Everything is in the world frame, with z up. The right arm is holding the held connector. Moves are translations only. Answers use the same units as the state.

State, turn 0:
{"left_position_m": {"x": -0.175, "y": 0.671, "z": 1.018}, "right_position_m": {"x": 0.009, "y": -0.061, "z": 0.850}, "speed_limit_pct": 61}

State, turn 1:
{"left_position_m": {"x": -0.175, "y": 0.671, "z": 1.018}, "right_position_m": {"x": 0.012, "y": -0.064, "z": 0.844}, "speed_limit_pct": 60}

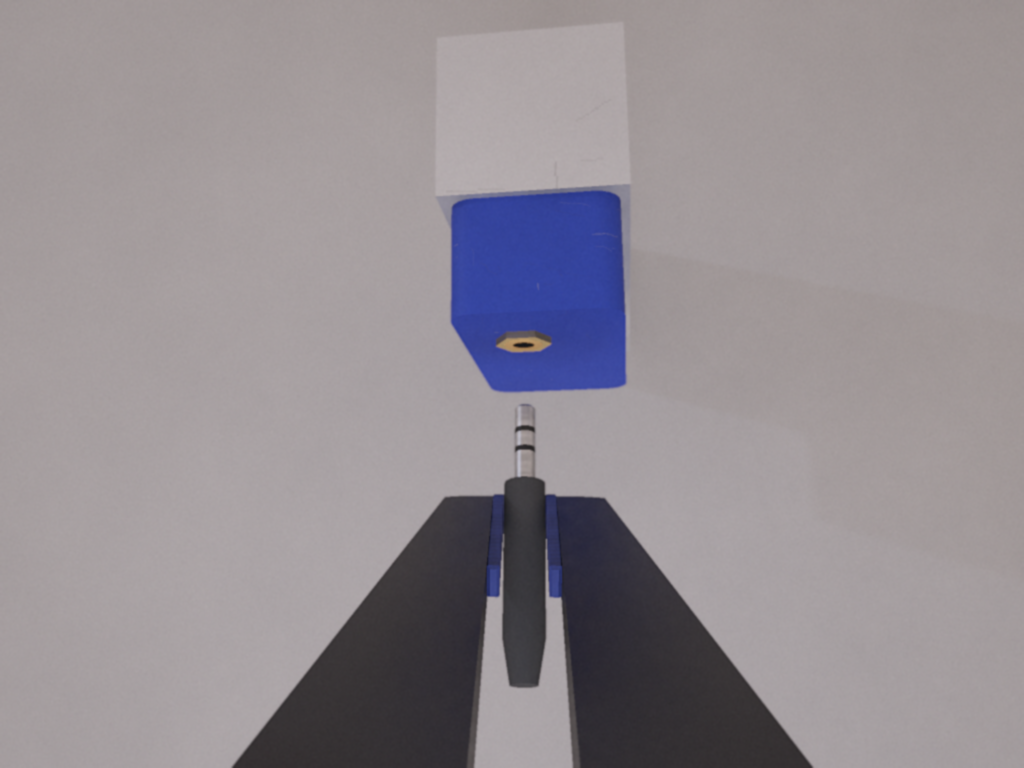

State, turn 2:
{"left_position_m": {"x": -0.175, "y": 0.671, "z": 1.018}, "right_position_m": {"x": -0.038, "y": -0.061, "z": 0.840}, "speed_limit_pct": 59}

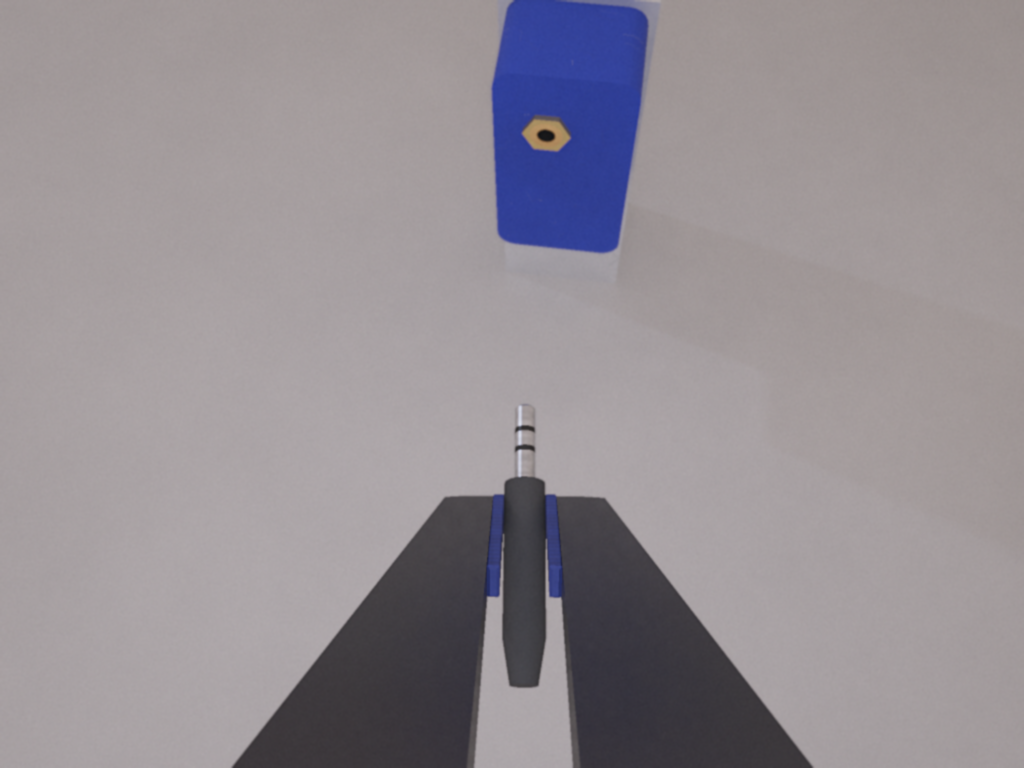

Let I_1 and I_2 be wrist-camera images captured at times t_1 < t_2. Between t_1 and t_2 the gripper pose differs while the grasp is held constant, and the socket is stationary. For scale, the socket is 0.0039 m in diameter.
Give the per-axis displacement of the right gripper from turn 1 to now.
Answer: {"x": -0.050, "y": 0.003, "z": -0.004}

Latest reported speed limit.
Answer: 59%

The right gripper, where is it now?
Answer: {"x": -0.038, "y": -0.061, "z": 0.840}

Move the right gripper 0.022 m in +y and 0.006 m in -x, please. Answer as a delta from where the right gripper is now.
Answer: {"x": -0.006, "y": 0.022, "z": 0.000}
